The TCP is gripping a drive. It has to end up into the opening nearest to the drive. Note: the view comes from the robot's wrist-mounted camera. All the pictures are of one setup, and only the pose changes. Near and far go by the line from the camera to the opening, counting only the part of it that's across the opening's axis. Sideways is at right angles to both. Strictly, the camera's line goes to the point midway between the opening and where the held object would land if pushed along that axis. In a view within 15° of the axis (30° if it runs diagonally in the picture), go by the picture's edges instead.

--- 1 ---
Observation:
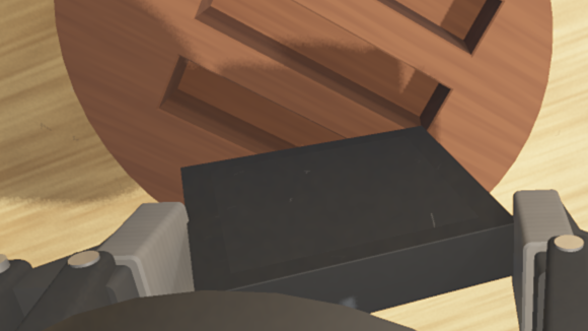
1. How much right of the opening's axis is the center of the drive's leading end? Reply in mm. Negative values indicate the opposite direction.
+7.6
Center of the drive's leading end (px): (311, 168)
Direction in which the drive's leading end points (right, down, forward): [-0.38, -0.47, 0.80]

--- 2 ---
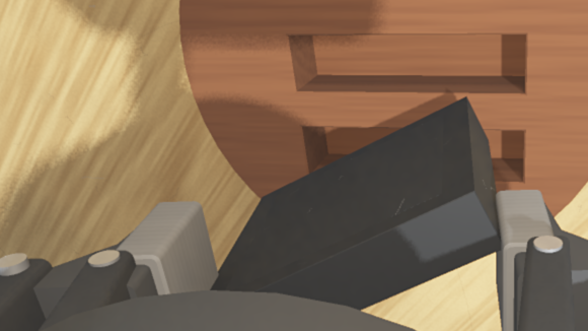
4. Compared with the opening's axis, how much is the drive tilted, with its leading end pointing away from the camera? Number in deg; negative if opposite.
+5.2
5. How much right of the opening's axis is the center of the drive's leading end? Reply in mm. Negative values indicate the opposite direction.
-6.7
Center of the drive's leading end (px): (373, 168)
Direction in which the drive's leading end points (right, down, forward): [0.00, -0.48, 0.88]

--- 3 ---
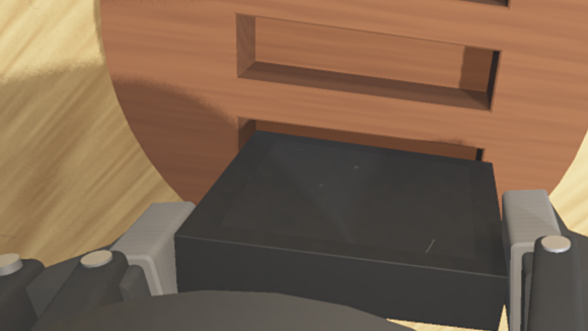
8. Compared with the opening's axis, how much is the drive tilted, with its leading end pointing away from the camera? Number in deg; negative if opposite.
0.0
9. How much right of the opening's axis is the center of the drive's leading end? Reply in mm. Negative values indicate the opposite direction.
+3.9
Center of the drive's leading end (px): (373, 169)
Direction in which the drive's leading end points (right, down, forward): [0.00, -0.47, 0.88]

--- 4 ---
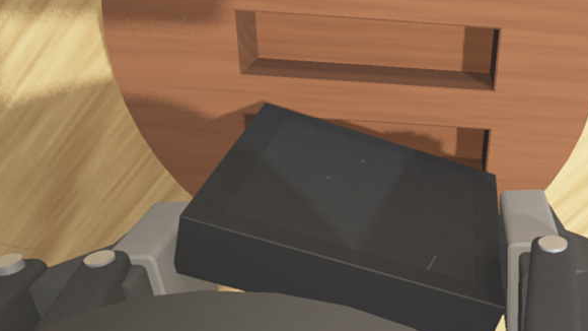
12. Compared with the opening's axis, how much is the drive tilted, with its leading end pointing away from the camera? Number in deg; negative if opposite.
-3.6
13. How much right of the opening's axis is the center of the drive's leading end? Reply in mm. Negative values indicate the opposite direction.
+3.2
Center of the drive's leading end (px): (377, 160)
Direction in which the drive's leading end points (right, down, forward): [0.02, -0.53, 0.85]

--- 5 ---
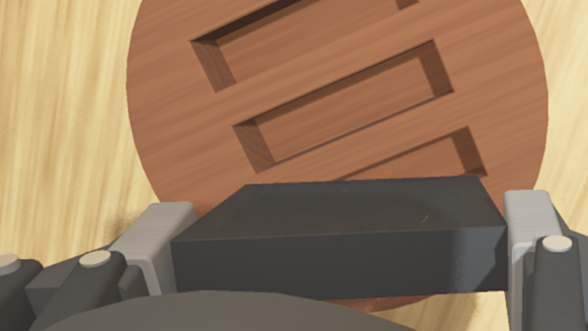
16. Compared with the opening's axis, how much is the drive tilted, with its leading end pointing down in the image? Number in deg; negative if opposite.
+3.0
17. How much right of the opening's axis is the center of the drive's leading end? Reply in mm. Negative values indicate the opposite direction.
-0.4
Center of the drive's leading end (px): (364, 202)
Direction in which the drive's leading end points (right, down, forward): [-0.07, -0.26, 0.96]

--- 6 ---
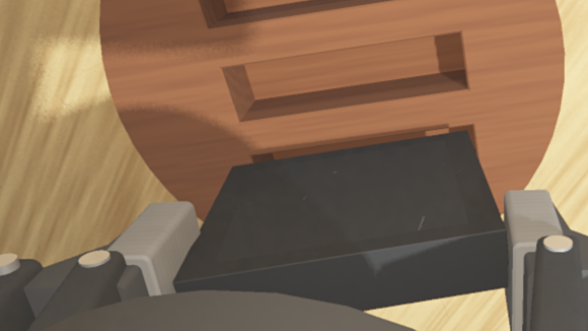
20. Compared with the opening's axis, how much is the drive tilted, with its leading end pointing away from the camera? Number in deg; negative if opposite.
+5.2
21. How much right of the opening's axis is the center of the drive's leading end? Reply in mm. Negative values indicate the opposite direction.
-2.5
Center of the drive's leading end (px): (355, 170)
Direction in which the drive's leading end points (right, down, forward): [-0.11, -0.47, 0.88]
